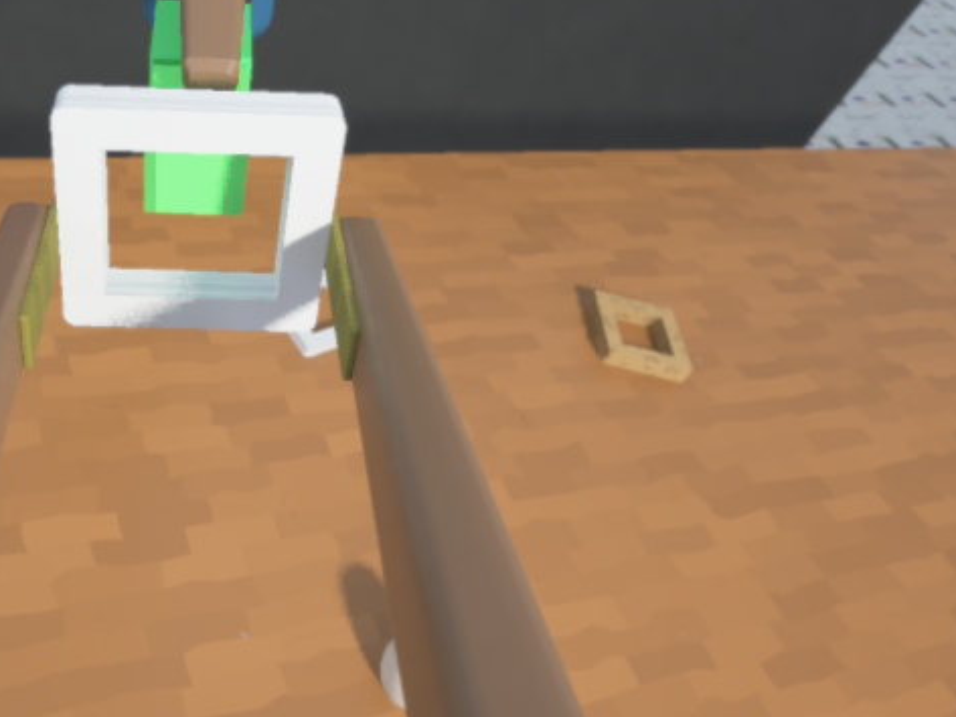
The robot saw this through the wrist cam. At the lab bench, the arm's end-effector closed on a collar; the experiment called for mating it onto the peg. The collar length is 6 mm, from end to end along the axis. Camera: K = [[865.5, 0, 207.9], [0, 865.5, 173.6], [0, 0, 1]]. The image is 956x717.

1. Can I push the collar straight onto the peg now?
Not yet. Swing the collar's rear end 7 degrees away from the camera, pivoting on its leading end. Then slide it straight on.

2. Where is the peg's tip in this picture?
(195, 184)

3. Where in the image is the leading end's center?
(194, 203)

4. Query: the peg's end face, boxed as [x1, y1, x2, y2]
[155, 152, 236, 214]

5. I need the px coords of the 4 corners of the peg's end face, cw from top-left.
(156, 152), (236, 156), (231, 214), (155, 211)

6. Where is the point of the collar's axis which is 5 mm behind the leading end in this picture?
(194, 225)

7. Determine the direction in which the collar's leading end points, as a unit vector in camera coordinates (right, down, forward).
[-0.01, -0.56, 0.83]

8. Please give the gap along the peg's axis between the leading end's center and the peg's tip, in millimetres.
8 mm

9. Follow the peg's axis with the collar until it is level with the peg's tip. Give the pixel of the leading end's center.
(196, 169)

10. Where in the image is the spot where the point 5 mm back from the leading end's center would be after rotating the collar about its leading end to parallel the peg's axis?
(193, 228)
